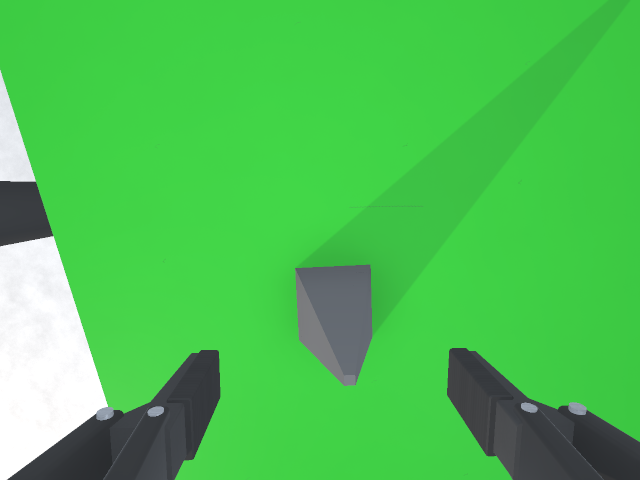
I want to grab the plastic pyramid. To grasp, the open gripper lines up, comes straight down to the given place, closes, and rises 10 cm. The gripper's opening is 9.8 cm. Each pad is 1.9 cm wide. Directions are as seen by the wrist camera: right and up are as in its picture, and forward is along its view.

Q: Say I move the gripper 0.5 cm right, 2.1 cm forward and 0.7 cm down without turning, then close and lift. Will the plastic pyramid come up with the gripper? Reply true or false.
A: true

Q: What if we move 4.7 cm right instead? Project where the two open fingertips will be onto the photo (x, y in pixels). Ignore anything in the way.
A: (329, 374) and (555, 372)

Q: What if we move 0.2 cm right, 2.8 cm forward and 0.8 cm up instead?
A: (237, 338) and (432, 337)
